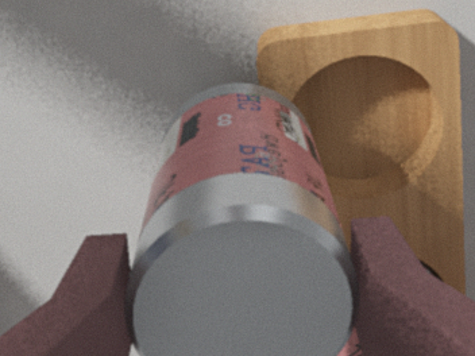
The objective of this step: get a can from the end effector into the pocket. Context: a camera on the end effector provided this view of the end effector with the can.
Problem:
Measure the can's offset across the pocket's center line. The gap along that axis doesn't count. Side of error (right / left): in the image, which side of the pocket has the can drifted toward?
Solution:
Left
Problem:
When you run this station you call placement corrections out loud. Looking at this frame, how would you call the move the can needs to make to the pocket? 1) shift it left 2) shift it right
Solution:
2
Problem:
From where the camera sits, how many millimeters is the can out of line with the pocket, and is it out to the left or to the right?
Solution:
40 mm, to the left
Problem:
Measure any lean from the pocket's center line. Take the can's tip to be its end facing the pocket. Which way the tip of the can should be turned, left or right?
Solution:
It should be turned to the right.
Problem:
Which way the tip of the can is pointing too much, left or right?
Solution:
It points too much to the left.
